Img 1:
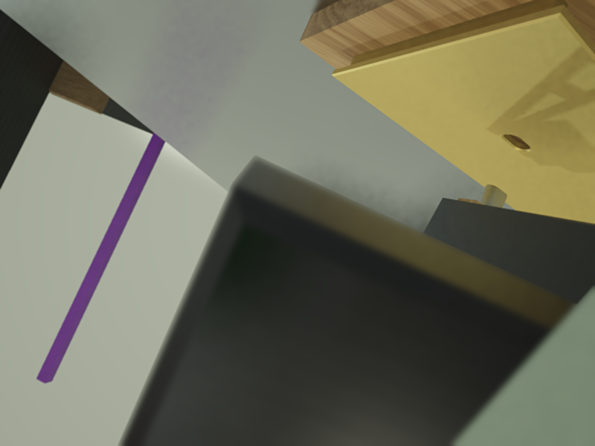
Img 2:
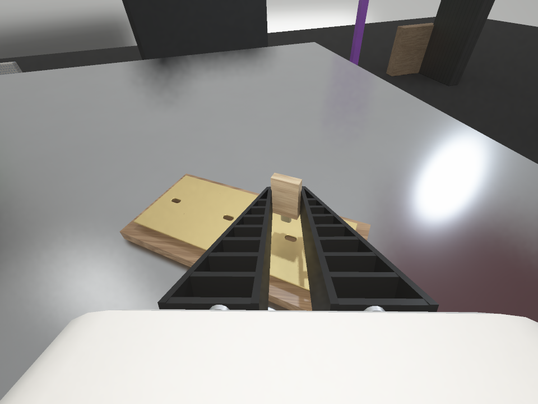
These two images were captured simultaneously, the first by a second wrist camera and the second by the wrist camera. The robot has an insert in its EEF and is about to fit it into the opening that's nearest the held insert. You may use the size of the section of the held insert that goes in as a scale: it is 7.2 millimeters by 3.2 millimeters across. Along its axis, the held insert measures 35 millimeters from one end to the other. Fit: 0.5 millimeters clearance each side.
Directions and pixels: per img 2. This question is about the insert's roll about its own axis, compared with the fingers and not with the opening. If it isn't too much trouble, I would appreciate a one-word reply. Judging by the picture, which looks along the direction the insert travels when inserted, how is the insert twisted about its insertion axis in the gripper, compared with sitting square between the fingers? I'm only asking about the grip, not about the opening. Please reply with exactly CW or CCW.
CW
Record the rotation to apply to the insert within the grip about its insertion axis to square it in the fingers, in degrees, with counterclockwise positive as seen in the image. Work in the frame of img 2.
+23°
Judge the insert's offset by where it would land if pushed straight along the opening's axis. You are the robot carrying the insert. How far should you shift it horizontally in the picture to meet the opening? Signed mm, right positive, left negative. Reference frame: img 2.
+3 mm
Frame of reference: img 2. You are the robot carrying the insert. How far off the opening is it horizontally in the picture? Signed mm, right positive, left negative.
-3 mm
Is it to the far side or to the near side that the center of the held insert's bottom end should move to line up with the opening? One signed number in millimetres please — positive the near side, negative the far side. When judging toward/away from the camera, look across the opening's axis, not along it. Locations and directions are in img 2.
6
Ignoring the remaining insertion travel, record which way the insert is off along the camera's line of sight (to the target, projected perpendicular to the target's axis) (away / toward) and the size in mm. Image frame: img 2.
Away, 6 mm
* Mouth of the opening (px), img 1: [516, 143]
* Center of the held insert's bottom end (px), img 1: [496, 190]
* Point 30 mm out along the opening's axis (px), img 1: [471, 256]
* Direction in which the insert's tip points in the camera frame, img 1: [0.40, -0.91, 0.09]
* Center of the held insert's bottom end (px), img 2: [286, 220]
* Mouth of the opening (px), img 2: [290, 238]
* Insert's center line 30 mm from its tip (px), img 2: [286, 185]
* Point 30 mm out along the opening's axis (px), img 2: [291, 205]
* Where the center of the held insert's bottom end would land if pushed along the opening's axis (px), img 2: [285, 230]
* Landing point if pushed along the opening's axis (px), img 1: [511, 153]
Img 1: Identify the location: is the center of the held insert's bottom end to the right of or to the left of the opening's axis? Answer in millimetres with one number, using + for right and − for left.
0
